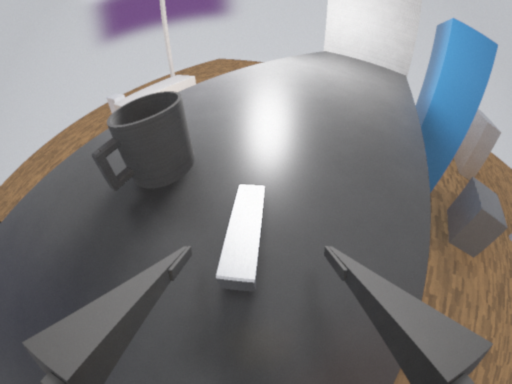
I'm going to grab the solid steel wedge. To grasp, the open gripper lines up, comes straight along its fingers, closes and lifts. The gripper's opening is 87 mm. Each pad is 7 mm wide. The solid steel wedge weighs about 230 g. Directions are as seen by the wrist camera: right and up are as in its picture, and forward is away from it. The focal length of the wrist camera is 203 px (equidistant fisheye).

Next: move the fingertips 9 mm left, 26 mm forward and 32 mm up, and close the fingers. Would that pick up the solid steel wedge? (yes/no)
no
